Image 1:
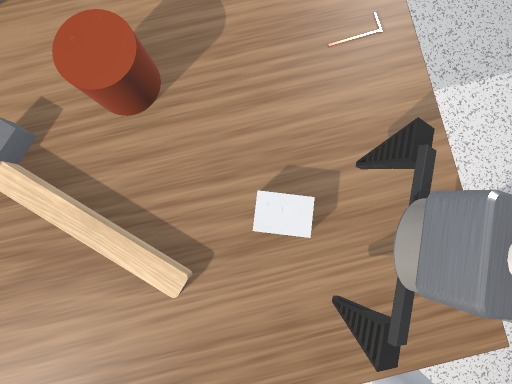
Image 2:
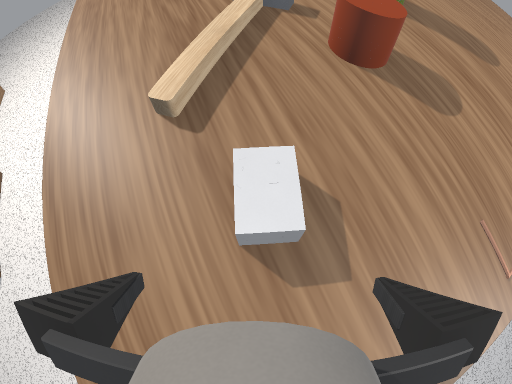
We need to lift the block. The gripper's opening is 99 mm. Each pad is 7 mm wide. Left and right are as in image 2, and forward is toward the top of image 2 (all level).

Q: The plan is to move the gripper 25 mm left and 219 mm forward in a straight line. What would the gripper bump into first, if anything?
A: Nothing
